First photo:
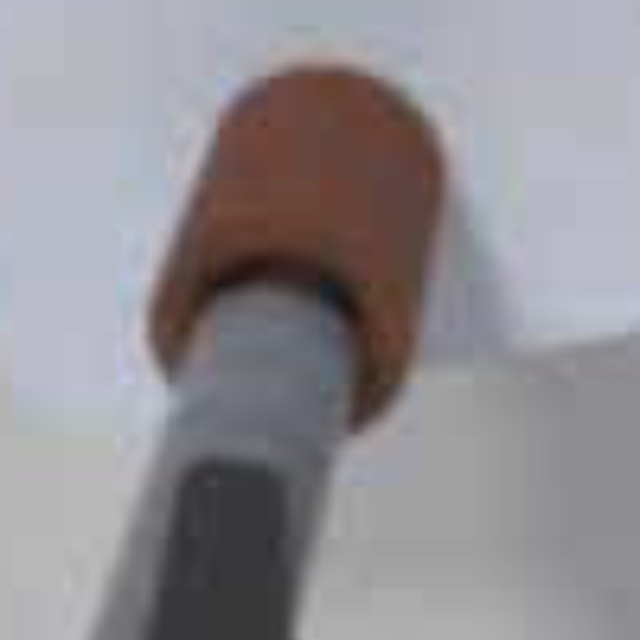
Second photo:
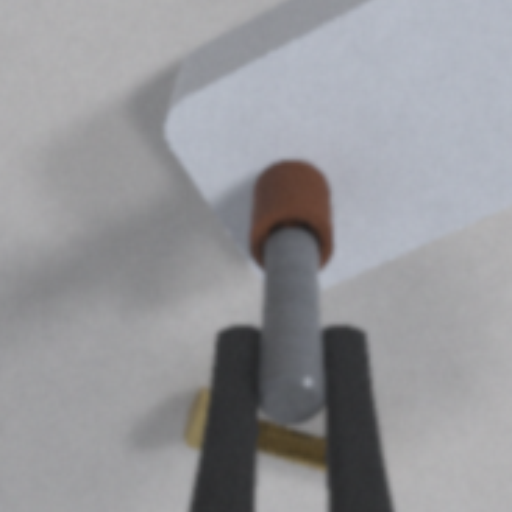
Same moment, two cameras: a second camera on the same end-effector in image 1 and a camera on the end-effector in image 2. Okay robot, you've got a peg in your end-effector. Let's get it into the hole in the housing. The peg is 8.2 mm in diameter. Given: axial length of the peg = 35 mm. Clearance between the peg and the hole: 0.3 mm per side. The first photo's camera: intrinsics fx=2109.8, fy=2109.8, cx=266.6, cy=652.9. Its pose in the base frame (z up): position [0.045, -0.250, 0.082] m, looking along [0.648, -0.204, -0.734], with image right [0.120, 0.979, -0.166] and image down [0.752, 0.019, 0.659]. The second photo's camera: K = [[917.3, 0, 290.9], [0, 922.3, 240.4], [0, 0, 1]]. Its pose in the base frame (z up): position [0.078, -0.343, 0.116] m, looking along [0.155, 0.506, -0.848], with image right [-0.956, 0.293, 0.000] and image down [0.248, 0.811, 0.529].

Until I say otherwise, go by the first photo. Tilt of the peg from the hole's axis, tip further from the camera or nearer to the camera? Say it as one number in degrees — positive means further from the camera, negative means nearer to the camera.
0.0
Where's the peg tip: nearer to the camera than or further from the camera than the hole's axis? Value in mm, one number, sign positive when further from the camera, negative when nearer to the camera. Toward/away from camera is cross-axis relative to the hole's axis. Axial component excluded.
+0.1
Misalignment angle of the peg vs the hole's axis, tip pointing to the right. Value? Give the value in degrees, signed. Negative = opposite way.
0.0
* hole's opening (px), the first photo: [279, 340]
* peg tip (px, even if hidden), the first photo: [276, 353]
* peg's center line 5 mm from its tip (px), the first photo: [259, 412]
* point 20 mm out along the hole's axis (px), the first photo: [202, 601]
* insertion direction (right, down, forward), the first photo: [0.17, -0.66, 0.73]
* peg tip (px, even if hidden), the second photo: [291, 249]
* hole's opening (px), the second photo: [291, 245]
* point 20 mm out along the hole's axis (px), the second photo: [291, 324]
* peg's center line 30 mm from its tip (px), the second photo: [291, 378]
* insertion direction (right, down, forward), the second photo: [0.00, -0.53, 0.85]
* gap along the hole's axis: 1.1 mm
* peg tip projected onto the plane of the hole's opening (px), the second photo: [291, 245]
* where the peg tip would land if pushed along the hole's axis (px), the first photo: [279, 341]
